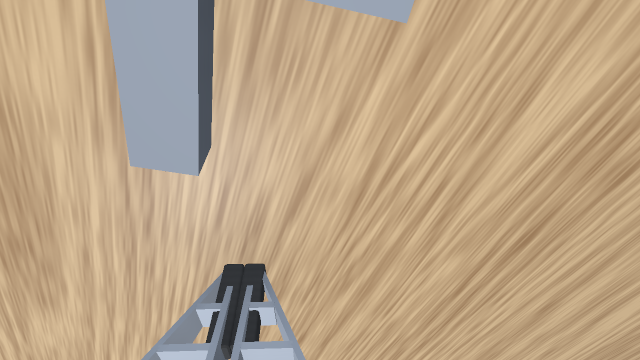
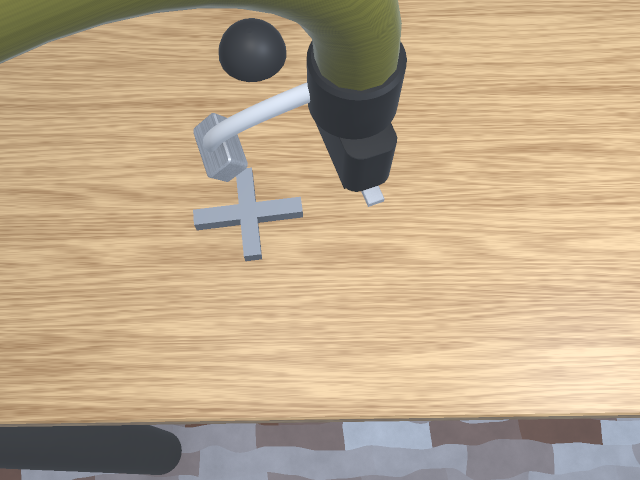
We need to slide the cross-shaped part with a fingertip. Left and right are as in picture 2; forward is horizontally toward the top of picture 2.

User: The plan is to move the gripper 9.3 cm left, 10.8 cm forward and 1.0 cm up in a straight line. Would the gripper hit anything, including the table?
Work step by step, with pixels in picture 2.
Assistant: Path of the gripper's tip: (344, 182) to (252, 82)
Height above the table: 0.5 cm to 1.5 cm
Nothing is in the way.
Answer: No.
